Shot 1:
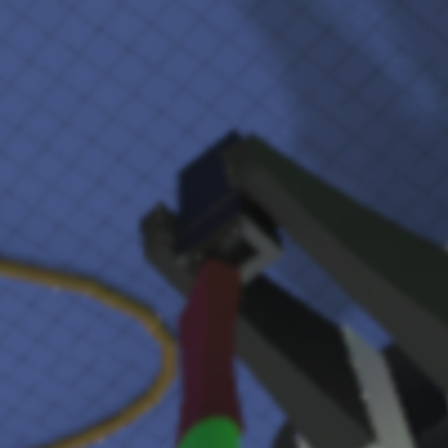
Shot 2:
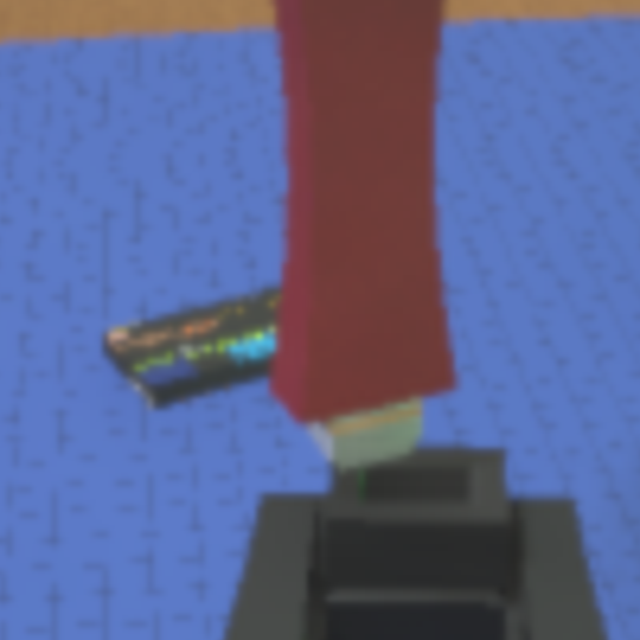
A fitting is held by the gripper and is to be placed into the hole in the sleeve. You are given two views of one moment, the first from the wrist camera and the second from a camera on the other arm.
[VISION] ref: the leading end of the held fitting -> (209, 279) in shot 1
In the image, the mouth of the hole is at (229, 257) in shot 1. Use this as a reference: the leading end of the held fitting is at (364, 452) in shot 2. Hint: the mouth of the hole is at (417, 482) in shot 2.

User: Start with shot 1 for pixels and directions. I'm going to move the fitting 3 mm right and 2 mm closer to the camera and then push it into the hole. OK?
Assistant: No. Twist the fitting 27.0° clockwise, as seen from its back end. Then make that move, and guide it straight in.
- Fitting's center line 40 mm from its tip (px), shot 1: (206, 437)
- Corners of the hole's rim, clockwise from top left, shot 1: (198, 261), (238, 231), (260, 253), (220, 282)
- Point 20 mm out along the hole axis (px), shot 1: (234, 329)
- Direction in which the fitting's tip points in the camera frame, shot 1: [-0.03, -0.62, 0.79]
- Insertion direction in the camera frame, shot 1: [-0.06, -0.63, 0.77]
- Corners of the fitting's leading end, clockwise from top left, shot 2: (321, 450), (389, 434), (408, 453), (339, 470)
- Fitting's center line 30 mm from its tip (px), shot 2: (360, 77)
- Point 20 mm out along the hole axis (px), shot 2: (421, 248)
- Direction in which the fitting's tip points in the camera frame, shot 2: [-0.01, 0.90, 0.43]
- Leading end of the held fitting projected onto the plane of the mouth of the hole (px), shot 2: (364, 479)
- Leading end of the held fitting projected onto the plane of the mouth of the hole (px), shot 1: (209, 270)
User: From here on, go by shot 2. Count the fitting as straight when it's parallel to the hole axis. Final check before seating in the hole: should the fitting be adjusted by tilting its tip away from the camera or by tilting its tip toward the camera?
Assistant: It should be adjusted by tilting its tip 2.1° away from the camera.
